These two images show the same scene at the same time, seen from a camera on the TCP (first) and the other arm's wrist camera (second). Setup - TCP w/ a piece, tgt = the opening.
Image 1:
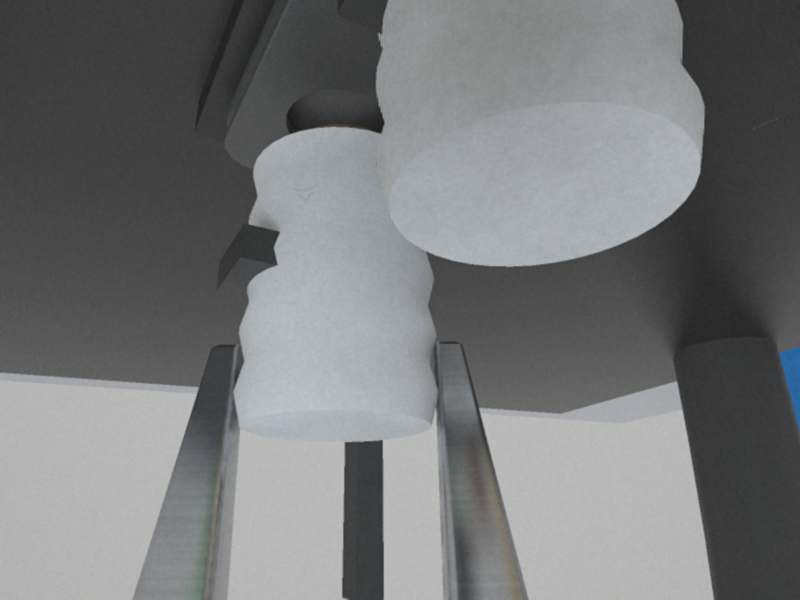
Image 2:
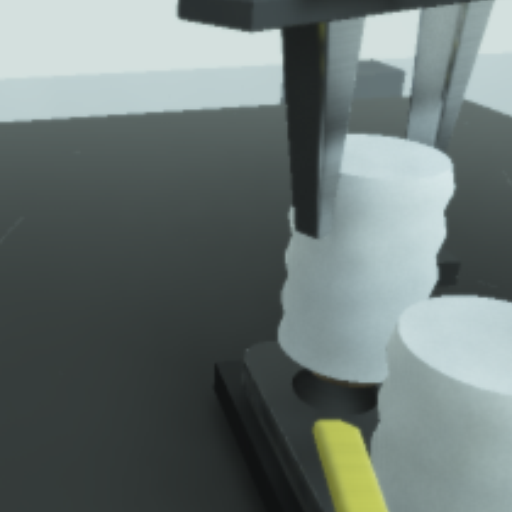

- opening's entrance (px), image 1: [338, 125]
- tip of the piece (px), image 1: [343, 156]
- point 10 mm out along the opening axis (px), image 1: [337, 160]
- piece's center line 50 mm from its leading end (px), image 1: [338, 364]
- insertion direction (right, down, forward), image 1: [-0.02, -0.93, 0.37]
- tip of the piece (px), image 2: [345, 363]
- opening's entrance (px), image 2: [335, 388]
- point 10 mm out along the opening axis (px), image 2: [339, 360]
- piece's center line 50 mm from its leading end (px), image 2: [368, 201]
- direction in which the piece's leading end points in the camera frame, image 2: [0.00, 0.92, 0.39]
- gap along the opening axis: 11.5 mm
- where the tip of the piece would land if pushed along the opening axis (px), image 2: [340, 396]
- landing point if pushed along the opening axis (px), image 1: [344, 116]
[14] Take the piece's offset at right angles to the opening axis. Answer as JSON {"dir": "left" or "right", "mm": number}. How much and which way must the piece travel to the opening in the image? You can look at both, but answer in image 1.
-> {"dir": "left", "mm": 1.4}
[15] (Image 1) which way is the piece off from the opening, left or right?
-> right
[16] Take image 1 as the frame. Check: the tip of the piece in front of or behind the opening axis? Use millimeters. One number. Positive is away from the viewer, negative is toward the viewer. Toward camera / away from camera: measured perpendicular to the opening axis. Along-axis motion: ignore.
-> -3.5
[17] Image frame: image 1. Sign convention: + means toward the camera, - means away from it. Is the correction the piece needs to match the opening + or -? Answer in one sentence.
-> The correction is -.
